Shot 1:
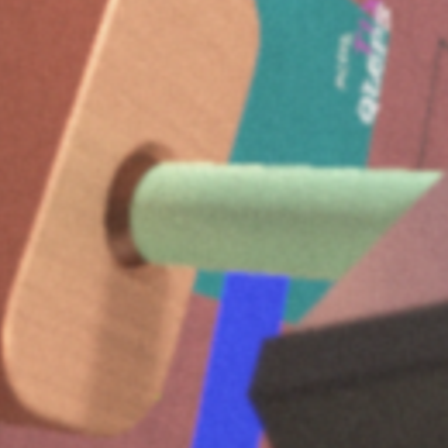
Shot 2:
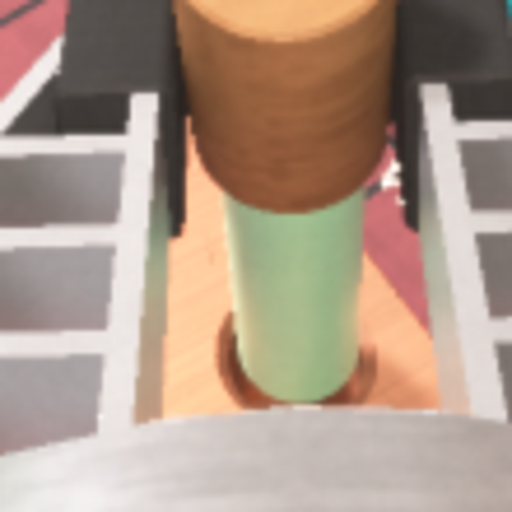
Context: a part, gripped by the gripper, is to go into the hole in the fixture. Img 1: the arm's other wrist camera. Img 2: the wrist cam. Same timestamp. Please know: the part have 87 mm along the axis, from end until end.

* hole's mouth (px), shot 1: (148, 211)
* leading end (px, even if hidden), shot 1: (162, 214)
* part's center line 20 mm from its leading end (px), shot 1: (273, 220)
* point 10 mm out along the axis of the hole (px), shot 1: (208, 215)
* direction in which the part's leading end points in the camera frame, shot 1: [-0.89, -0.01, 0.47]
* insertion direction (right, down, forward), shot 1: [-0.94, -0.04, 0.33]
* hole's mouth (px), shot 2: (296, 354)
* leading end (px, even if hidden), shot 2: (298, 347)
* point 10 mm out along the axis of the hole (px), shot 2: (304, 313)
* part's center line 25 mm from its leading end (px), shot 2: (295, 260)
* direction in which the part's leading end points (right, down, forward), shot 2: [0.05, 0.58, 0.81]
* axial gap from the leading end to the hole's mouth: 2.6 mm
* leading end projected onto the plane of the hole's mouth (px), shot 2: (297, 357)
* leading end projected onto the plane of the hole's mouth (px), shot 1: (147, 213)
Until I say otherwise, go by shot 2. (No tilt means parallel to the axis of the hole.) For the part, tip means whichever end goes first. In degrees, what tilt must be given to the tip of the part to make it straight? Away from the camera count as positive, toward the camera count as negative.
-8°
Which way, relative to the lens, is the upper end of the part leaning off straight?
Toward the lens
